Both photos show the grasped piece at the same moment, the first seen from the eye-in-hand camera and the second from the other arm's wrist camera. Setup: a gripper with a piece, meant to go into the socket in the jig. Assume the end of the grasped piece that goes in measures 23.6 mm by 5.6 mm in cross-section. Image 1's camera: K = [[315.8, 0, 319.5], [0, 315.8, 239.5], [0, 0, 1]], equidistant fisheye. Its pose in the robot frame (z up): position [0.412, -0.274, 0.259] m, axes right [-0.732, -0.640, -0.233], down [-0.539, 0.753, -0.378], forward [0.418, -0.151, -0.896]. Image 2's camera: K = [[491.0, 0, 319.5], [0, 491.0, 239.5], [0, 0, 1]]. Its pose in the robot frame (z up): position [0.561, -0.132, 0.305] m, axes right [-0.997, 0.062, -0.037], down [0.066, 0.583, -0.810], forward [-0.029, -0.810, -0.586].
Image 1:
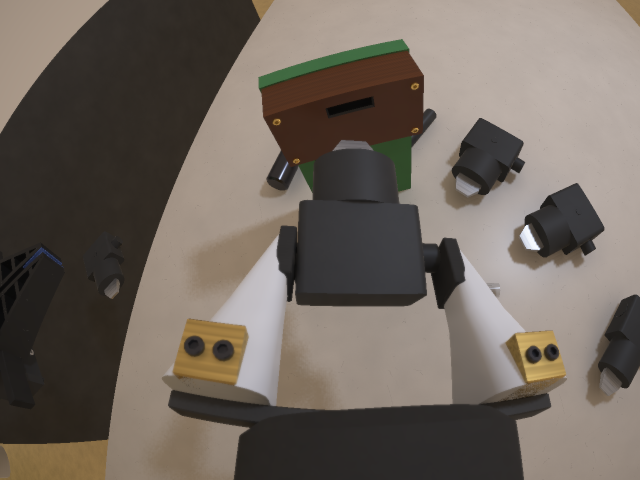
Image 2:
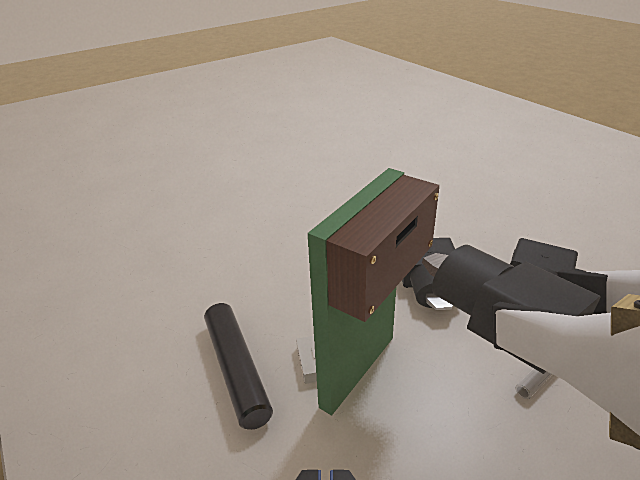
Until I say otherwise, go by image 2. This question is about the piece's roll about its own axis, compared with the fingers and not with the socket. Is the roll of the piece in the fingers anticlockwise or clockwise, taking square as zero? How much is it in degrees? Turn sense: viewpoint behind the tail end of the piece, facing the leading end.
0 degrees

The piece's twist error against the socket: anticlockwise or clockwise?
The twist error is clockwise.

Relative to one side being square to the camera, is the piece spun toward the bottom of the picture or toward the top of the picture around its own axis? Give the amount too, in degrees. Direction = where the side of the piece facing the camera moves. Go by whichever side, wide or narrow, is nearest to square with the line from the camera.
26 degrees down

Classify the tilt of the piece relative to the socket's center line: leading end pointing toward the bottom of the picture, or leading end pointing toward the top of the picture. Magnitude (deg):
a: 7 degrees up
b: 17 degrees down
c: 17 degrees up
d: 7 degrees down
a

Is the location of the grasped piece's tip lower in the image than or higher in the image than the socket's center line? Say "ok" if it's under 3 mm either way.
lower

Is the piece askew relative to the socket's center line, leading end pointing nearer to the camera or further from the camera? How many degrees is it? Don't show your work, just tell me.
8 degrees further

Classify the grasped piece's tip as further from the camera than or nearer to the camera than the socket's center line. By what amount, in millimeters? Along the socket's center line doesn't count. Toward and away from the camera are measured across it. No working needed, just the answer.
3 mm further

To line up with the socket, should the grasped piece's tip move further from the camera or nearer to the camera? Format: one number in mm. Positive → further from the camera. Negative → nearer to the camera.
-3

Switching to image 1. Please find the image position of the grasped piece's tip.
(353, 142)

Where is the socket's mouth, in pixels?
(350, 107)

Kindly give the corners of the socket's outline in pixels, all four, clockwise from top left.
(327, 109), (371, 97), (372, 105), (329, 116)

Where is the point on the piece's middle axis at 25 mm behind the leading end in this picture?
(355, 182)

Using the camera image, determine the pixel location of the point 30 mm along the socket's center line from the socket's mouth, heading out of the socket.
(364, 148)

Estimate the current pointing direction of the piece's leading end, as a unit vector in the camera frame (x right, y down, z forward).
[0.02, -0.93, 0.38]

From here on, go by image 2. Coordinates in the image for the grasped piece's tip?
(428, 257)

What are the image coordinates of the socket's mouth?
(407, 231)

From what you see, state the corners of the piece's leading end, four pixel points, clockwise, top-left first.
(423, 257), (435, 253), (434, 257), (421, 262)

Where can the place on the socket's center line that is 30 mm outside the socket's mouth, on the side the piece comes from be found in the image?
(456, 248)

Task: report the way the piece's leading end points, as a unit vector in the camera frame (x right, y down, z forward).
[-0.69, -0.41, 0.60]

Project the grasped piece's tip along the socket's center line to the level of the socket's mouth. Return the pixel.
(402, 248)

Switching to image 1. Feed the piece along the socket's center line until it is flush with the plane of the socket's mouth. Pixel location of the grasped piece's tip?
(346, 121)
